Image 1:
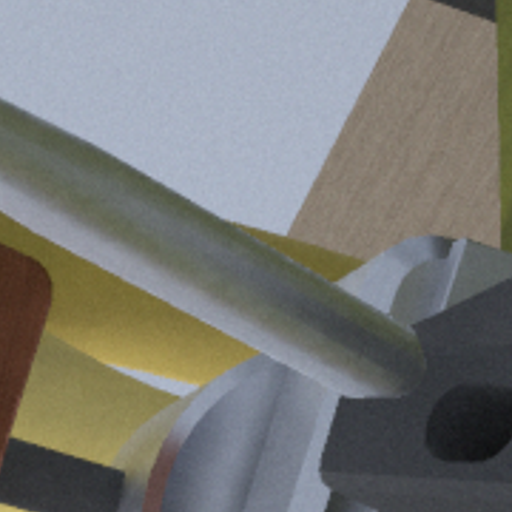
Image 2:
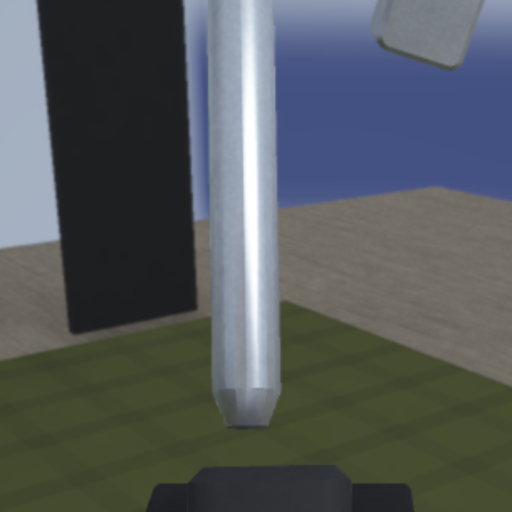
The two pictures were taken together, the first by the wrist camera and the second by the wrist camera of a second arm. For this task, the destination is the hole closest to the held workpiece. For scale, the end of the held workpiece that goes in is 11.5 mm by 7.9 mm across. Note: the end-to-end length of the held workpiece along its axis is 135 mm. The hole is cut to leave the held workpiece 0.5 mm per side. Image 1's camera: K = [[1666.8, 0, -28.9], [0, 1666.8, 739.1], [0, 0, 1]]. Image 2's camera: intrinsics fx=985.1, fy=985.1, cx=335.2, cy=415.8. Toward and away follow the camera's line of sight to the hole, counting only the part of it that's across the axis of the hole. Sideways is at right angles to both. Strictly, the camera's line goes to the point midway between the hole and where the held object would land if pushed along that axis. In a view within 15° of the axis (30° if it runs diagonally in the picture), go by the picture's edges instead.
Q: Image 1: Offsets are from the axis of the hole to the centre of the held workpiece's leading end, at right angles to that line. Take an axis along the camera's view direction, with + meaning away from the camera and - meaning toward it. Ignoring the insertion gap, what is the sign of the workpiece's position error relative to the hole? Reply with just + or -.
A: +
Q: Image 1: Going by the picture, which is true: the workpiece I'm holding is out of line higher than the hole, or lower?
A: higher
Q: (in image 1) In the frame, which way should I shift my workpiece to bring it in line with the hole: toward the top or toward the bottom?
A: bottom
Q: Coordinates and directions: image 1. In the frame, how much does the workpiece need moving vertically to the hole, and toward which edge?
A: 1 mm, toward the bottom edge
